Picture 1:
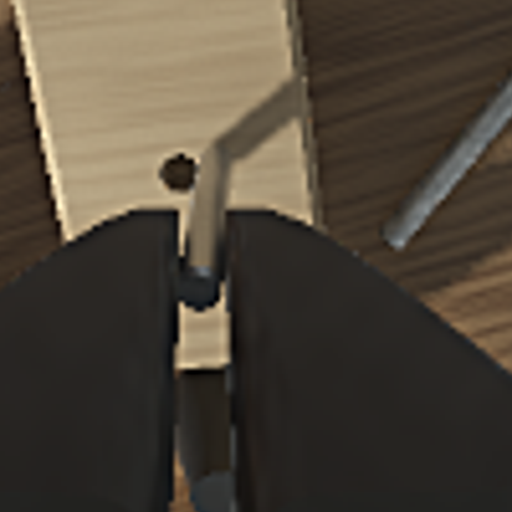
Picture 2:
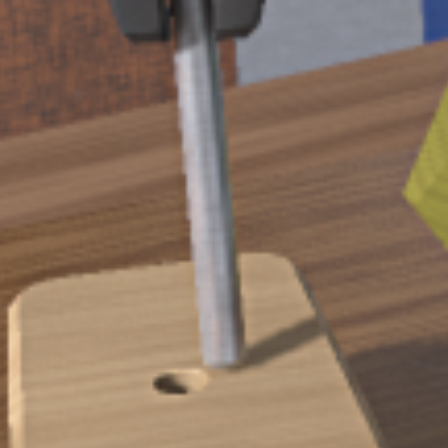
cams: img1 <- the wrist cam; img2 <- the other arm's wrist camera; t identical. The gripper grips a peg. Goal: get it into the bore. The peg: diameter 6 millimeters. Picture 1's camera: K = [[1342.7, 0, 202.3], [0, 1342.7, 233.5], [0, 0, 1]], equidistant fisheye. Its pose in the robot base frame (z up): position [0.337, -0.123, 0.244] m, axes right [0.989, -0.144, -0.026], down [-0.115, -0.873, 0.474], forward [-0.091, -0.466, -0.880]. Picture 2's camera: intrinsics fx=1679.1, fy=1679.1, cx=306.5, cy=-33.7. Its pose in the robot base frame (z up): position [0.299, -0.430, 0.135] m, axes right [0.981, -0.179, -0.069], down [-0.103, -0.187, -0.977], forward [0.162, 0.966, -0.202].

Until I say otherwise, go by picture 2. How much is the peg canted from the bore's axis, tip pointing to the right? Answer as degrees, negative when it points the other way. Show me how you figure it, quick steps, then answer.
Tip at (225, 364)
30 mm back along its center line: (205, 144)
If it were straight, that would be at (207, 153)
The difference has a component of 1.0 px to the left
At about 7.51 px/mm, that's 1.0 / 7.51 = 0.1 mm
Its back end leans asin(0.1 / 30) = 0° that way
Answer: 0
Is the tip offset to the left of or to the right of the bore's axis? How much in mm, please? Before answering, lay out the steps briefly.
Tip at (225, 364), bore at (181, 381)
Gap along the axis ≈ 0.6 mm
Pushed straight in, it lands at (225, 368)
Its miss has a component of 45.9 px to the right
Scale that way ≈ 7.46 px/mm
Offset = 45.9 / 7.46 = 6.2 mm
Answer: 6.2 mm right
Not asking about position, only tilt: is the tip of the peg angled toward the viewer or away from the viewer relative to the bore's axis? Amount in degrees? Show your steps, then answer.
If it were straight, the peg would be seen about 65° from end-on
It's seen about 77° from end-on
Its back end leans 77 - 65 = 12° away from the viewer, so its tip points toward the viewer
Answer: 12° toward
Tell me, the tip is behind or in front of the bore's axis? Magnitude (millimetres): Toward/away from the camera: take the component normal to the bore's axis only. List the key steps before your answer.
Picture 2: tip at (225, 364), bore at (181, 381)
Picture 1: tip at (216, 161), bore at (181, 174)
Let g be the gap along the axis, d the offset away from picture 2's camera, and s the offset to the right in picture 2
s ≈ 6.2 mm
In picture 2 it looks 1.5 mm out along the axis: 0.91 g + 0.42 d - 0.01 s = 1.5
In picture 1 it looks -2.7 mm out along the axis: 0.44 g - 0.89 d - 0.14 s = -2.7
Solving: g = 0.6 mm, d = 2.4 mm
Answer: 2.4 mm behind
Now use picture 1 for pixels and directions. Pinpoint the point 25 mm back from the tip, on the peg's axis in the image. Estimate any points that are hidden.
(210, 200)
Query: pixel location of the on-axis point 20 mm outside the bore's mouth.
(176, 228)
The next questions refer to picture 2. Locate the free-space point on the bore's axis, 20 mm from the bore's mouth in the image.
(168, 240)
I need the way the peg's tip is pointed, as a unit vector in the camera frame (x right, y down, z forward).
[0.09, 1.00, 0.01]
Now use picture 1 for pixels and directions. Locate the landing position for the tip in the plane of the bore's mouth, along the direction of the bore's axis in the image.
(216, 159)
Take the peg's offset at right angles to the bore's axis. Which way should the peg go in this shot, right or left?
It should go left.
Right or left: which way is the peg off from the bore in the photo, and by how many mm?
Right, 5.8 mm
